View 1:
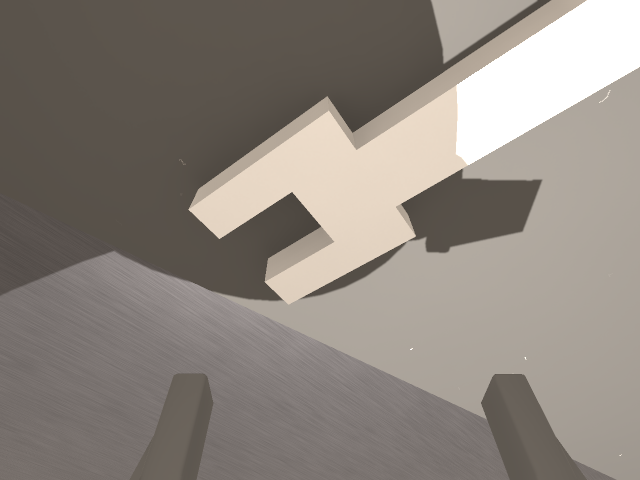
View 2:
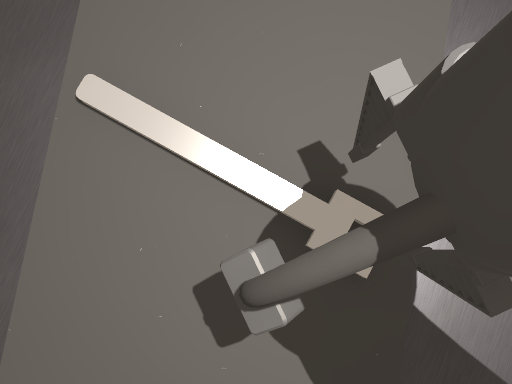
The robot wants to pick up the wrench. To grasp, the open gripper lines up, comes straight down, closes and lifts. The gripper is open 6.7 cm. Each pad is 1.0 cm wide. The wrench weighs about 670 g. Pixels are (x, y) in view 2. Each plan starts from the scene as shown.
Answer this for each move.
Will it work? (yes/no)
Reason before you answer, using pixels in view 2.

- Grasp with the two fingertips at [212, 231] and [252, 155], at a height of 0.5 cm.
Way in: clear.
The fingers overlap it by 0.8 cm from their tips.
Width at the pads: 2.1 cm
Once gripped, the pads press on it head-on.
Weight: about 670 g
Center of mass: [242, 174], 0.0 cm horizontally from the middle of where it's gripped
The pads can hold that.
Answer: yes

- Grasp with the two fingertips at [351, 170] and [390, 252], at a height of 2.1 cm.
Way in: clear.
Between the pads: nothing. They close 0.8 cm short of it.
Answer: no

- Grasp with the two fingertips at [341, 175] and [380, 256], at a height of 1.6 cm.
Way in: clear.
Between the pads: nothing. They close 0.3 cm short of it.
Answer: no

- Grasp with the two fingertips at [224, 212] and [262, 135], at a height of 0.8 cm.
Way in: clear.
The fingers overlap it by 0.5 cm from their tips.
Width at the pads: 2.2 cm
Once gripped, the pads press on it head-on.
Weight: about 670 g
Center of mass: [242, 174], 0.1 cm horizontally from the middle of where it's gripped
The pads can hold that.
Answer: yes

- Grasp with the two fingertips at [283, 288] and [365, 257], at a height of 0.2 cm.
Way in: a finger hits the wrench at [372, 264].
Answer: no
